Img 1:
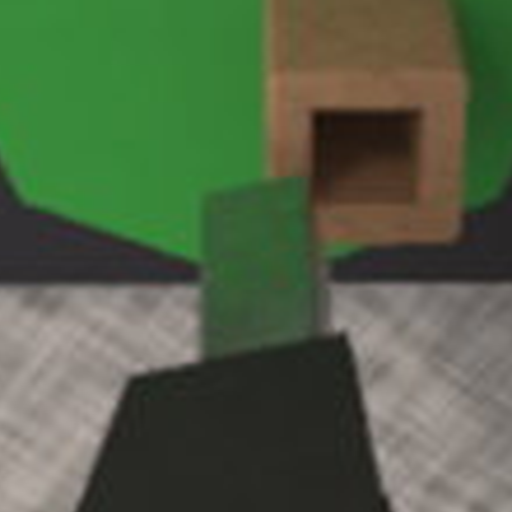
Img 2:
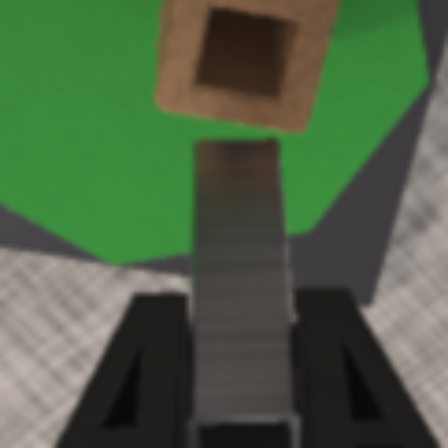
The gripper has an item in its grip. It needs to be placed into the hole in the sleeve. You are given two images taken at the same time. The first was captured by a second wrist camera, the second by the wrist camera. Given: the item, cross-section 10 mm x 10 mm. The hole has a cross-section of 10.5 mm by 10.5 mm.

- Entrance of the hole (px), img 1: (366,160)
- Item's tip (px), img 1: (265,230)
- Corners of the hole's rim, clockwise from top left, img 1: (312,112), (423,111), (419,208), (311,209)
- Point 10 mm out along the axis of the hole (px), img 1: (372,212)
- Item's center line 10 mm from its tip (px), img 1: (267,286)
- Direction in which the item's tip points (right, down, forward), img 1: [-0.03, -0.46, 0.89]
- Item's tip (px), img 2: (237,177)
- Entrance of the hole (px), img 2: (246,54)
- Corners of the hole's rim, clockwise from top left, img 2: (211,7), (299,23), (280,101), (193,86)
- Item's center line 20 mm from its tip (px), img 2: (240,270)
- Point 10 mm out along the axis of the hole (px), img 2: (248,93)
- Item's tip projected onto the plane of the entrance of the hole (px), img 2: (235,128)
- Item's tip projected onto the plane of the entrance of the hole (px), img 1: (263,168)
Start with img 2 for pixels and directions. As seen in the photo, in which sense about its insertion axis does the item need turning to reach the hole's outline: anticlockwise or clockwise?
clockwise
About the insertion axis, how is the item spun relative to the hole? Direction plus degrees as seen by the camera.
CCW 13.0°
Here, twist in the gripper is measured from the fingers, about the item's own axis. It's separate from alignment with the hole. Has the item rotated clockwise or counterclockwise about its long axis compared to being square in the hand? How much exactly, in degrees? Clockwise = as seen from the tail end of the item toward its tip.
0.0°
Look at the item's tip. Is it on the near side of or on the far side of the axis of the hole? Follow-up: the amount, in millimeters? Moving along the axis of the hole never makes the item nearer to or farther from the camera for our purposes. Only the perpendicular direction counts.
9.8 mm to the far side
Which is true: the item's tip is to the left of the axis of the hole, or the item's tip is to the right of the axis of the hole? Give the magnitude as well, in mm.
1.7 mm left
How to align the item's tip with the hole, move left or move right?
Right
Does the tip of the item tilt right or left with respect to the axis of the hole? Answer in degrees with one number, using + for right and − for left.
+0.5
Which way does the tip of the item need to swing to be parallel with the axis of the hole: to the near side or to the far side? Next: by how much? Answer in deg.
0.1° to the near side
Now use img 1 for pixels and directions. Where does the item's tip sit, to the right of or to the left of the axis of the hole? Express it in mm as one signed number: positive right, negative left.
-9.9
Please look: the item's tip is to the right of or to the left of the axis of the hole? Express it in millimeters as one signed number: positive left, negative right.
+9.9
